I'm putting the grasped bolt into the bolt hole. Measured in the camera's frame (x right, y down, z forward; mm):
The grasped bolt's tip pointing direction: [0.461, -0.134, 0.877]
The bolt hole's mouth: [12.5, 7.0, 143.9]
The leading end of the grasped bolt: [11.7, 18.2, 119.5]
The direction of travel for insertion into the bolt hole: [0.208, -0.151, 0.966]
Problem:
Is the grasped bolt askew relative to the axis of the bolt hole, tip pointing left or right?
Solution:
Right
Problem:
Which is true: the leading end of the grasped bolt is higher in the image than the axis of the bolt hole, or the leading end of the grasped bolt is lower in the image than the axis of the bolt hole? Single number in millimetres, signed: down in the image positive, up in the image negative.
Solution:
7.3
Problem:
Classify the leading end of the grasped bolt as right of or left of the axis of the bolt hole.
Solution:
Right
